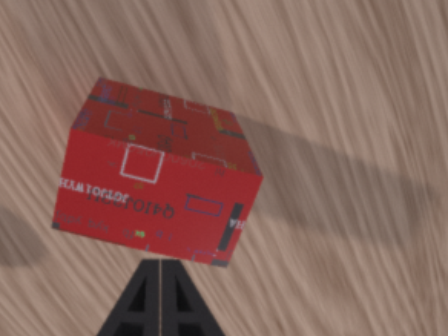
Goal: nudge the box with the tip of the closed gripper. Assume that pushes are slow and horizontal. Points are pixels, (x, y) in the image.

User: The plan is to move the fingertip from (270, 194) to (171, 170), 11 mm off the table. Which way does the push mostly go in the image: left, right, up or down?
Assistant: left

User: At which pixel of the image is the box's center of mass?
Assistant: (155, 162)

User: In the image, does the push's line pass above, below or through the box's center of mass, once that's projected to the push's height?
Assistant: Below it

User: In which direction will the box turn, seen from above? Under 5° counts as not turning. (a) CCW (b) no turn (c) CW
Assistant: c
